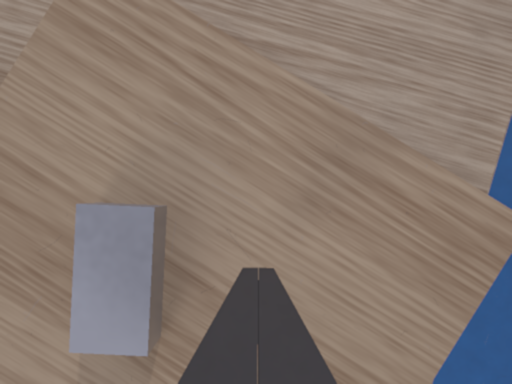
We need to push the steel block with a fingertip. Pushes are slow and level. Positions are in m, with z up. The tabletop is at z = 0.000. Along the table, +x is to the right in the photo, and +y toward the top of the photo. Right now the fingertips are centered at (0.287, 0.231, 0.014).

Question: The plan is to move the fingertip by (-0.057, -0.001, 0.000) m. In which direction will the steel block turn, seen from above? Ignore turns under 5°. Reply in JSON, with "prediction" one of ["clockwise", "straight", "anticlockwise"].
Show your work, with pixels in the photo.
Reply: The push goes from (258, 273) to (130, 276).
In the photo, it goes mostly left.
The center of mass is at (121, 274).
The push's line passes through the center of mass.
Pushing left, through the center of mass, slides it with almost no turn.
Answer: {"prediction": "straight"}
